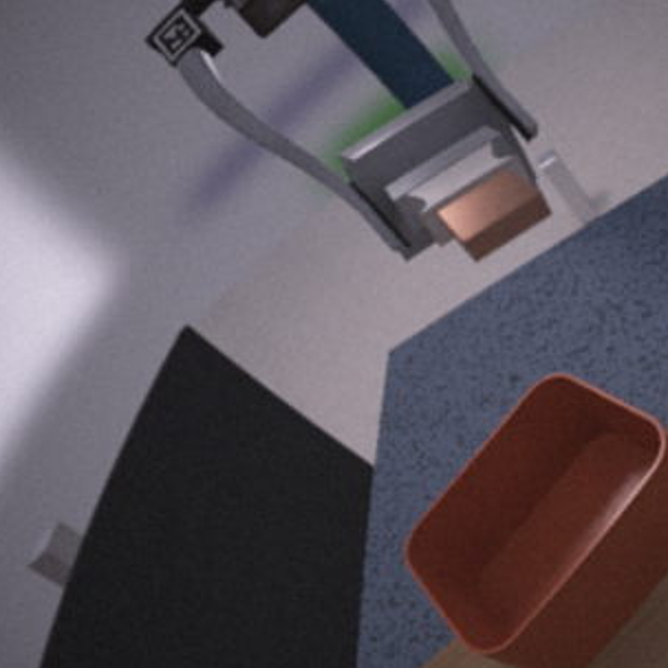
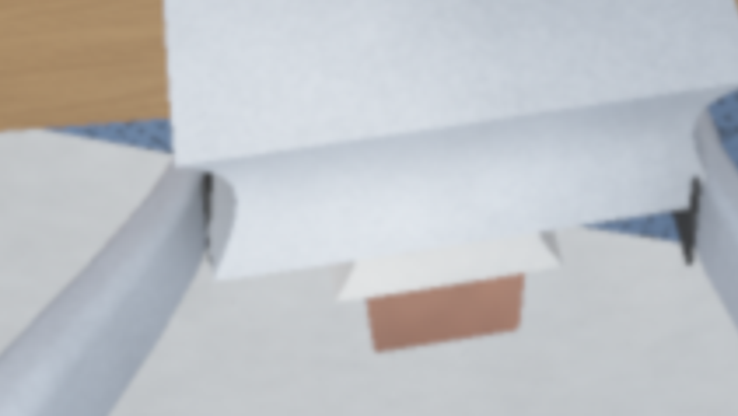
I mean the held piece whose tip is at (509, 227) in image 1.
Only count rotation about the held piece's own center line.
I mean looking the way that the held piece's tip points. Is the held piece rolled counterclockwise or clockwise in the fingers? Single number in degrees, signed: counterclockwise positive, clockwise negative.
10.0
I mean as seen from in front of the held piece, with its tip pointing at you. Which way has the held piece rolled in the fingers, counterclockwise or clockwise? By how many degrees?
10.0° clockwise
